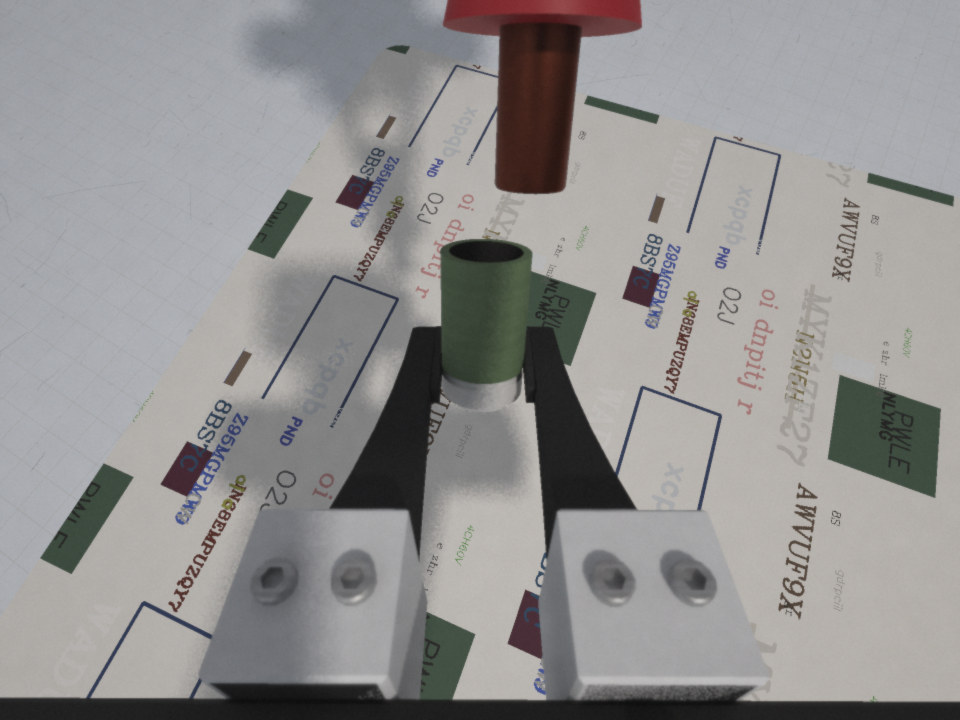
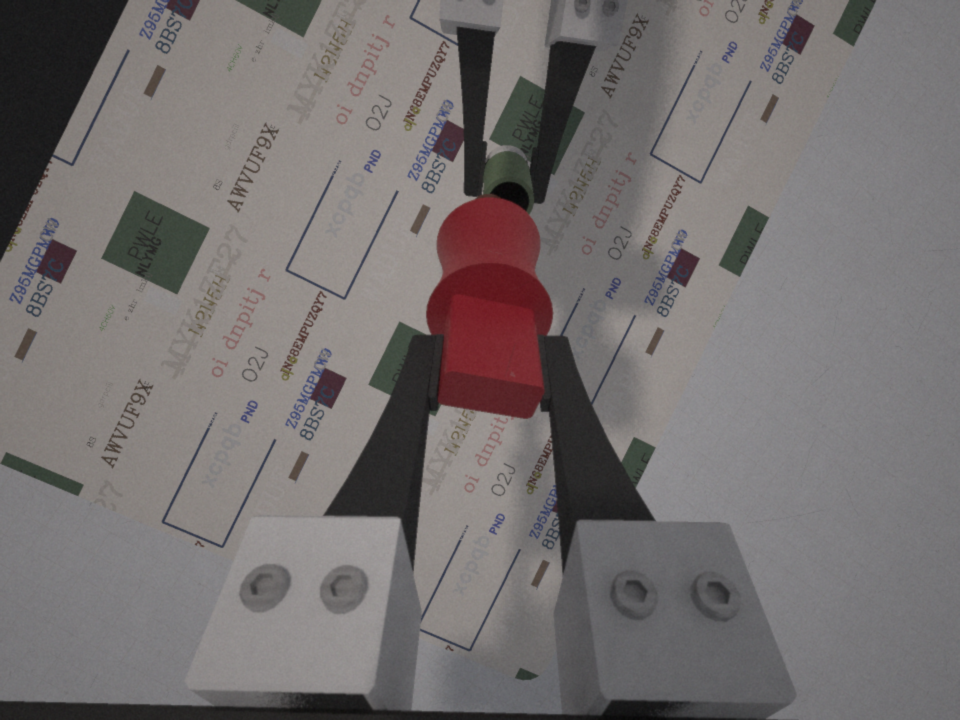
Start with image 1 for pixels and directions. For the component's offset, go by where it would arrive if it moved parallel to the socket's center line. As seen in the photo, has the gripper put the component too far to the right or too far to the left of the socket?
It has put it too far to the right.
